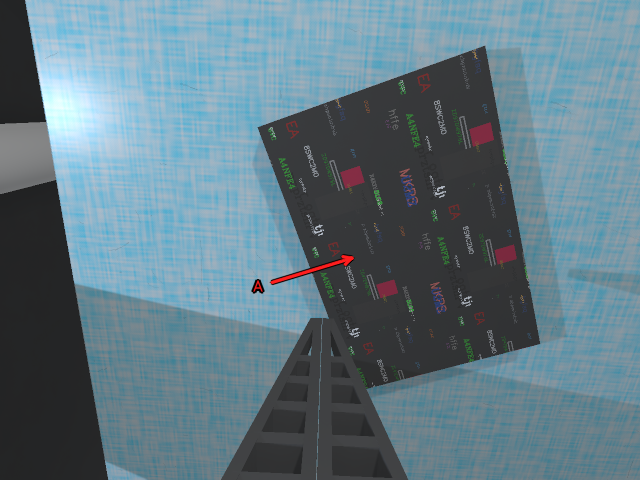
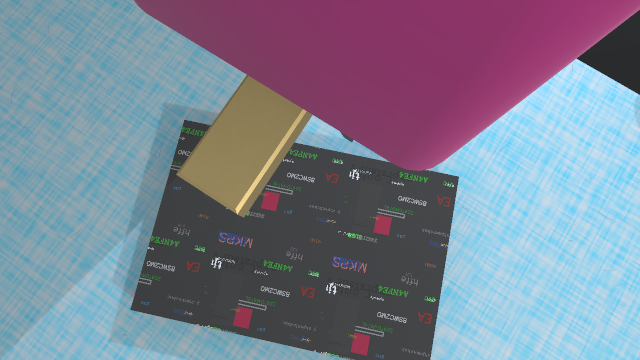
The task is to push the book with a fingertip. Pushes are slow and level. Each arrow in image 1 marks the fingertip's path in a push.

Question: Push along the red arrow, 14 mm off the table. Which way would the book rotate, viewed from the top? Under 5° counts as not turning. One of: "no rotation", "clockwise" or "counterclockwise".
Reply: no rotation
